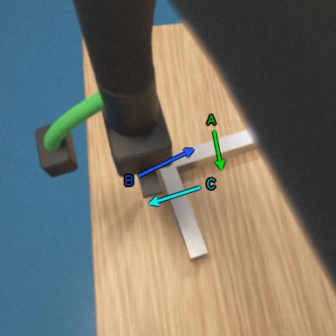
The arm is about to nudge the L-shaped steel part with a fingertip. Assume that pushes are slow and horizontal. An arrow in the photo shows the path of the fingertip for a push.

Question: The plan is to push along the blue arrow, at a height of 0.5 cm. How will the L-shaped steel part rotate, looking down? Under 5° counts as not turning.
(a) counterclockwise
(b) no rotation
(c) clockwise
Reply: c
